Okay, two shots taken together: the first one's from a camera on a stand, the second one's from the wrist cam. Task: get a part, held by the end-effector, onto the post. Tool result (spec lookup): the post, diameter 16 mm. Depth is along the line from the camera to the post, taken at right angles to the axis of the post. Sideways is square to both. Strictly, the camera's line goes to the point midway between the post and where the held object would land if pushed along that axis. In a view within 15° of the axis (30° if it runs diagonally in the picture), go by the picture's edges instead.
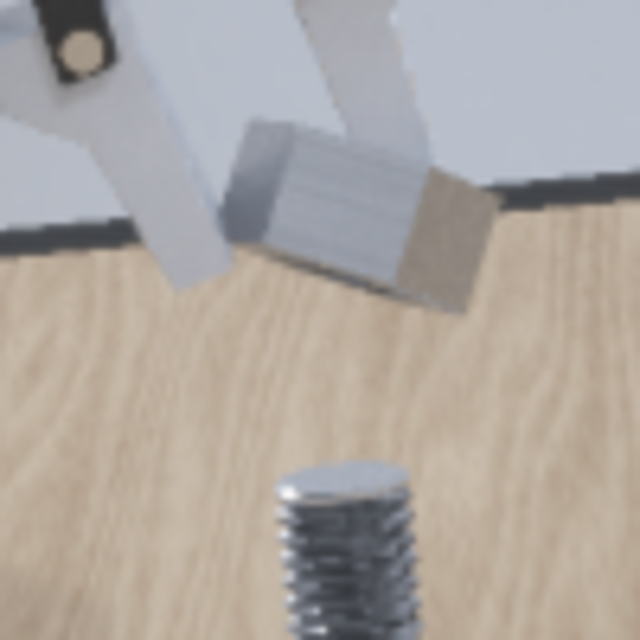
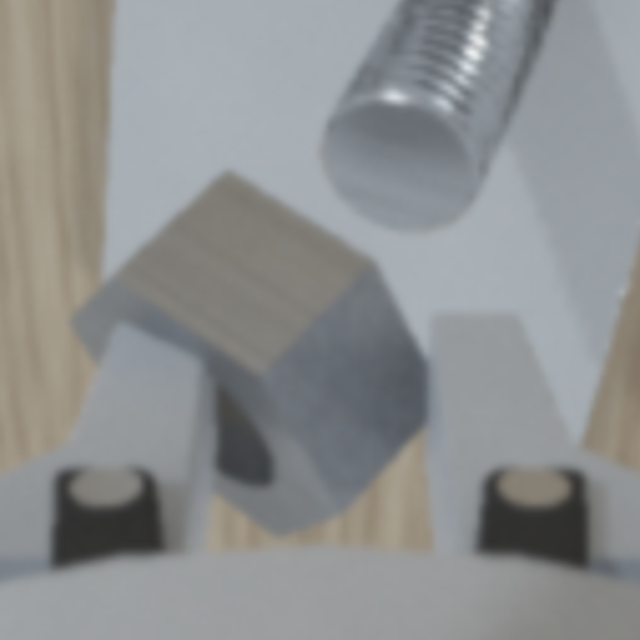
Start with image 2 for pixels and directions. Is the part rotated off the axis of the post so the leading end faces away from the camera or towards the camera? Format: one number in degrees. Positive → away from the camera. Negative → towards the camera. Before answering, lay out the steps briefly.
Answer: If it were straight, the part would be seen about 42° from end-on
It's seen about 65° from end-on
Its back end leans 65 - 42 = 23° away from the camera, so its leading end points towards the camera
So: -23

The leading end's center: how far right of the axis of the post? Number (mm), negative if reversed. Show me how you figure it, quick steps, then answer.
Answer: Leading end at [307, 305], post at [398, 166]
Gap along the axis ≈ 22.5 mm
Pushed straight on, it lands at [382, 163]
Its miss has a component of 15.7 px left
Scale that way ≈ 10.8 px/mm
Offset = 15.7 / 10.8 = 1.5 mm
So: -1.5

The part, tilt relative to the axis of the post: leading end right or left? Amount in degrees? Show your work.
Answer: Leading end at [307, 305]
10 mm back along its center line: [228, 385]
If it were straight, that would be at [268, 380]
The difference has a component of 34.3 px left
At about 12.52 px/mm, that's 34.3 / 12.52 = 2.7 mm
Its back end leans asin(2.7 / 10) = 16° that way, so its leading end points right
So: Right, 16 deg
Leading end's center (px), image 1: [337, 276]
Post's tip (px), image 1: [341, 477]
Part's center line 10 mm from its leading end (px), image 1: [365, 189]
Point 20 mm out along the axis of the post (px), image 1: [325, 300]
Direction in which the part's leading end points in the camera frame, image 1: [-0.30, 0.94, 0.12]
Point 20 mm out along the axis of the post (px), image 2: [334, 292]
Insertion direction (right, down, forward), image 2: [0.30, -0.63, 0.72]
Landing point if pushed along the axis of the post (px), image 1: [355, 476]

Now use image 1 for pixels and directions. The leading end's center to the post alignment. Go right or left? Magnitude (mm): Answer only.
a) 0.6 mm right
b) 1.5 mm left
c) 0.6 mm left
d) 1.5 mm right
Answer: b
